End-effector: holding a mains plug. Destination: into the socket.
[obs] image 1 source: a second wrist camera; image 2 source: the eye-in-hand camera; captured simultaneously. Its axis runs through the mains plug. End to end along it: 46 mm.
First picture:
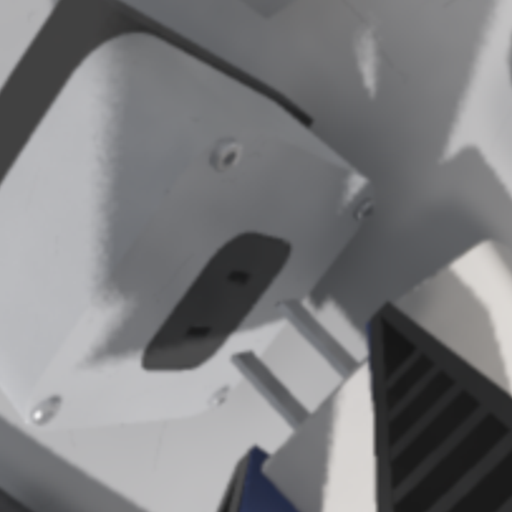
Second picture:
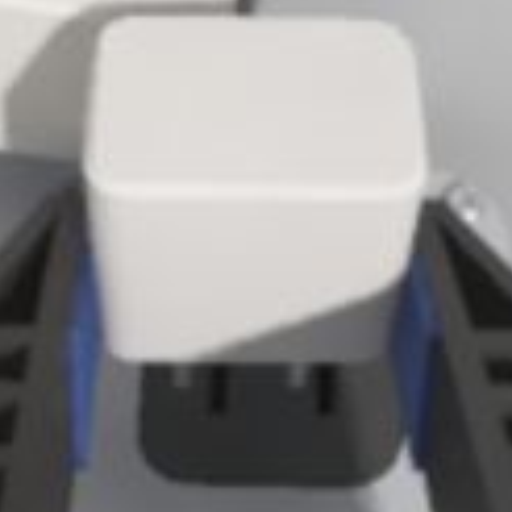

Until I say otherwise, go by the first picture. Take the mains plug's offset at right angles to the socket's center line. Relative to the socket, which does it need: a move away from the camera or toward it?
away
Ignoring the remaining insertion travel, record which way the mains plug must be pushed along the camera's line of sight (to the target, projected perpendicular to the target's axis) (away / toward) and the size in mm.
Away, 2.6 mm
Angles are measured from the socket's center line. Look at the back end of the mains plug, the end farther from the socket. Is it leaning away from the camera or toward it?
Away
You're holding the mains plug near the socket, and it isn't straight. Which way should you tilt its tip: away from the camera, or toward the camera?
away
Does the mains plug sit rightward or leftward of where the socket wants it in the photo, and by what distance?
Rightward, 2.6 mm
